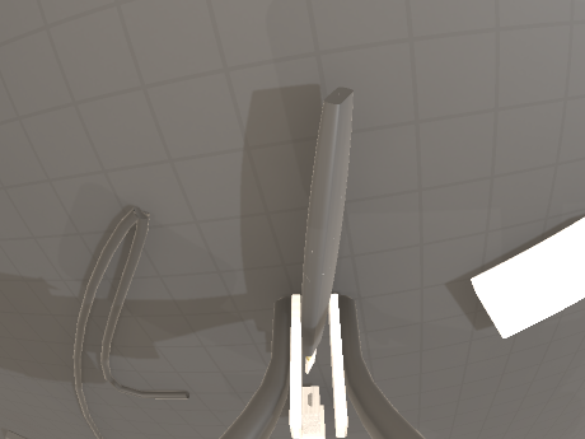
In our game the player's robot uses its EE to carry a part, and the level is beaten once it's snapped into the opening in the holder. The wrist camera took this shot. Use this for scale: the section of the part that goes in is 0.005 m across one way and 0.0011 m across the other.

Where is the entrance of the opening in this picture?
(310, 399)
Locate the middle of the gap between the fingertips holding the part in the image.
(314, 303)
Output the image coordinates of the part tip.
(309, 367)
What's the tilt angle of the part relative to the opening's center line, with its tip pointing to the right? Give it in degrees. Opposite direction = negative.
-5
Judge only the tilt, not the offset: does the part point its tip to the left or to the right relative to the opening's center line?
left
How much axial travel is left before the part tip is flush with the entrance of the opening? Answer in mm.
23 mm
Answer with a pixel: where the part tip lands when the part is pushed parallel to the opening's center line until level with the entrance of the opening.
(311, 400)
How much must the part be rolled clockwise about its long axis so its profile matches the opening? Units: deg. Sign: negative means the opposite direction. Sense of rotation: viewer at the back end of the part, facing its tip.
-26
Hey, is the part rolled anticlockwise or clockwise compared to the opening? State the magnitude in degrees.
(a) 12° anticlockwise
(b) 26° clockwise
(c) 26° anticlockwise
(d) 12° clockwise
b
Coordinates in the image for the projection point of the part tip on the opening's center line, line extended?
(307, 366)
